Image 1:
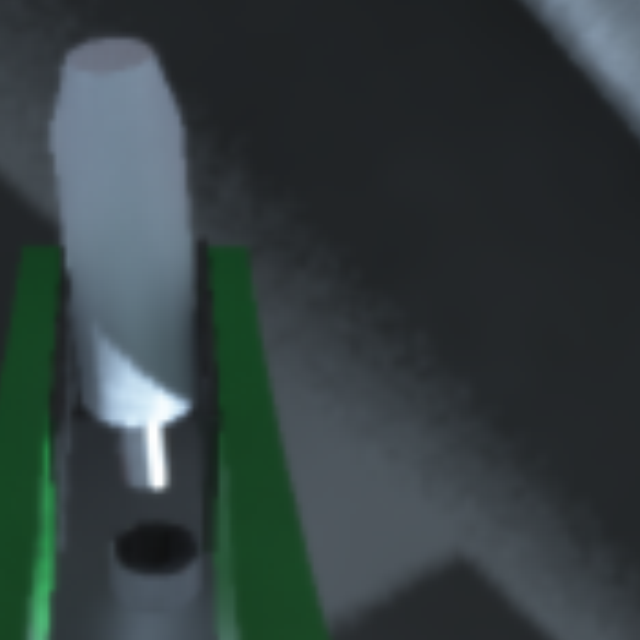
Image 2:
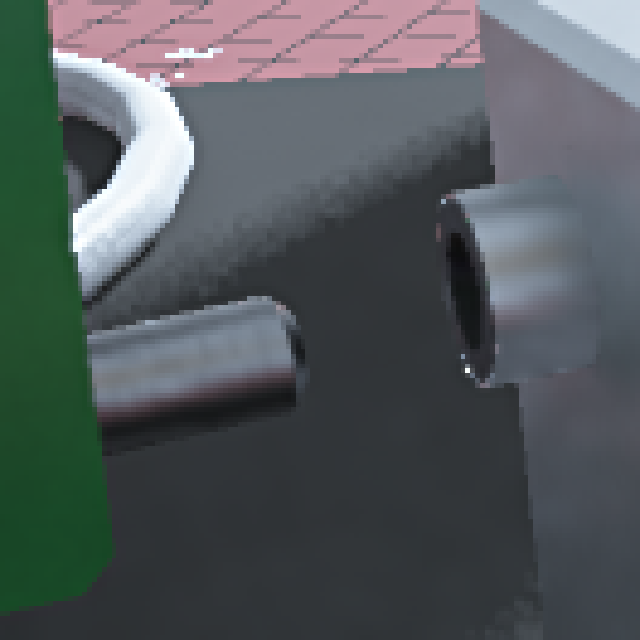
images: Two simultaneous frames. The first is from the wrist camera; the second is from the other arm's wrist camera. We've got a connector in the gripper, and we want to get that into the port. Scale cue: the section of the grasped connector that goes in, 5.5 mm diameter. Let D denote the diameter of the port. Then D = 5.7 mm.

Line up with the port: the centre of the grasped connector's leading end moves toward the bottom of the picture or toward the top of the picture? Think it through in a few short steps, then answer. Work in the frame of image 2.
Tip at (293, 351), port at (465, 290)
Gap along the axis ≈ 8.6 mm
Pushed straight in, it lands at (473, 315)
Its miss has a component of 26.2 px toward the bottom of the picture
Scale that way ≈ 21.36 px/mm
Offset = 26.2 / 21.36 = 1.2 mm
=> up
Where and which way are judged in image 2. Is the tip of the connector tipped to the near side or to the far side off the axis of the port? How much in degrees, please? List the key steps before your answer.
If it were straight, the connector would be seen about 80° from end-on
It's seen about 76° from end-on
Its tail end leans 80 - 76 = 4° to the near side, so its tip points to the far side
=> 4° to the far side
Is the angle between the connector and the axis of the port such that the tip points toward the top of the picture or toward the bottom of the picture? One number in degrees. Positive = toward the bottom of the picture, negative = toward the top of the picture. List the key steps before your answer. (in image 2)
Tip at (293, 351)
10 mm back along its center line: (80, 398)
If it were straight, that would be at (76, 393)
The difference has a component of 5.4 px toward the bottom of the picture
At about 22.36 px/mm, that's 5.4 / 22.36 = 0.2 mm
Its tail end leans asin(0.2 / 10) = 1° that way, so its tip points toward the top of the picture
=> -1
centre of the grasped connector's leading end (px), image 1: (148, 478)
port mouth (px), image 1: (156, 548)
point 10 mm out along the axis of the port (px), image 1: (157, 473)
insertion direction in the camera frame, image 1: [0.06, 0.86, 0.51]
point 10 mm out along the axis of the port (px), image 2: (257, 330)
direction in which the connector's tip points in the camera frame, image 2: [0.91, -0.18, 0.37]
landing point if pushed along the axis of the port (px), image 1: (147, 542)
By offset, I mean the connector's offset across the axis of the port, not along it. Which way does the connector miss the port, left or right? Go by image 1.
left
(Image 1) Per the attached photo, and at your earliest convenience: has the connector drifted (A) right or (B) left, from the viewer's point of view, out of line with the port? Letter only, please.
B
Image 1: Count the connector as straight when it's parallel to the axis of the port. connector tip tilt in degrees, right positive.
4
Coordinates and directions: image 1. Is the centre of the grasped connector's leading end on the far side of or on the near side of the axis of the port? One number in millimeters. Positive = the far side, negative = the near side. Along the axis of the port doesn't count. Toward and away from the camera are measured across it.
1.0
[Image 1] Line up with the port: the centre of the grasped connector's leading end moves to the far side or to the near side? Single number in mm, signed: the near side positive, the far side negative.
1.0
